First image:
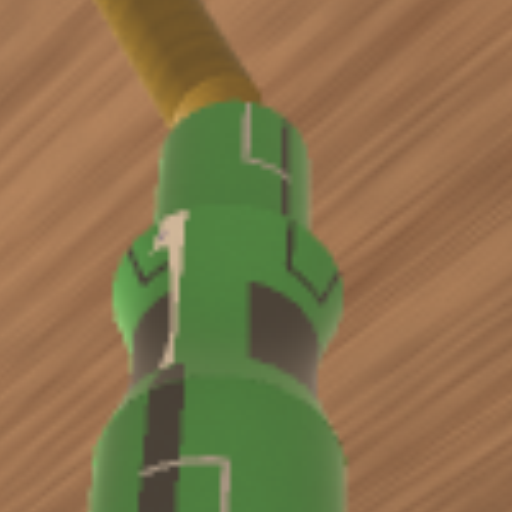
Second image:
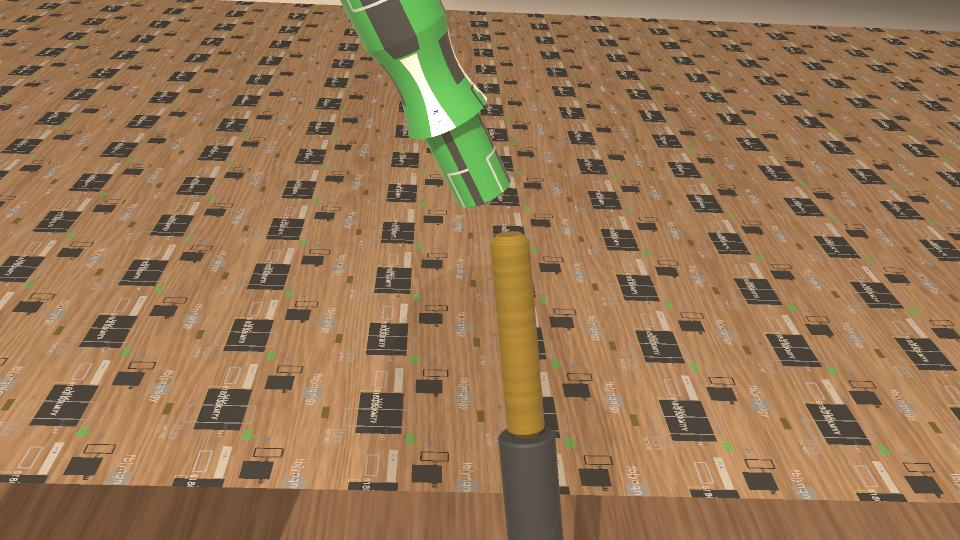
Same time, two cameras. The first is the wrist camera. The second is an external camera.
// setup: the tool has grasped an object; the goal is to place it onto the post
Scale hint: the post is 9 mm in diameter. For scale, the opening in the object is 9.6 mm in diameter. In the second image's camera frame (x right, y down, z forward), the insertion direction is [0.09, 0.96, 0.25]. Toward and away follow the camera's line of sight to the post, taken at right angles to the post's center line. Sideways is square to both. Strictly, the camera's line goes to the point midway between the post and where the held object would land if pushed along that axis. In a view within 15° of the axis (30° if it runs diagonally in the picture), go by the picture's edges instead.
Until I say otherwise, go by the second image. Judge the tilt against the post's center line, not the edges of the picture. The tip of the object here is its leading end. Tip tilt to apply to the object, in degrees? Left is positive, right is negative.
+19°

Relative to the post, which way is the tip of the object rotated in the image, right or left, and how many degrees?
Right, 19 degrees

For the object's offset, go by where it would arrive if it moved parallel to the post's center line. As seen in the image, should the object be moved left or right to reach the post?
Right

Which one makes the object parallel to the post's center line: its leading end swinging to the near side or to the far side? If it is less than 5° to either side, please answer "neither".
near side

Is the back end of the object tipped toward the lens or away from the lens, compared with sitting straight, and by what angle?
Toward the lens, 13°
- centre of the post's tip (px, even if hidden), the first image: [223, 126]
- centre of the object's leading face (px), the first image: [234, 163]
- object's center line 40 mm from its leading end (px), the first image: [218, 465]
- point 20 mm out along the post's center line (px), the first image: [305, 259]
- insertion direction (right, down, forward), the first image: [-0.30, -0.72, 0.62]
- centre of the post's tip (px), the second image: [508, 234]
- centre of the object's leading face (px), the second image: [484, 192]
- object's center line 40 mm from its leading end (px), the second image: [406, 32]
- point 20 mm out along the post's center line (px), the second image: [501, 146]
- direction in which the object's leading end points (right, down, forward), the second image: [0.41, 0.80, 0.43]
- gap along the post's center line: 10.0 mm
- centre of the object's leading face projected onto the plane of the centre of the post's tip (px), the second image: [488, 235]
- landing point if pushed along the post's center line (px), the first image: [195, 99]

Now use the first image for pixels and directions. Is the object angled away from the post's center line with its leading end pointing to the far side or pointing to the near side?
far side

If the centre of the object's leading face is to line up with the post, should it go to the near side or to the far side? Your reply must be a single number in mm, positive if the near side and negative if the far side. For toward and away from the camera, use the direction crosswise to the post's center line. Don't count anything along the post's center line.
-4.7

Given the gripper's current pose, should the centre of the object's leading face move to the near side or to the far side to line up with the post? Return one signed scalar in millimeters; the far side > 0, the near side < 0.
4.7
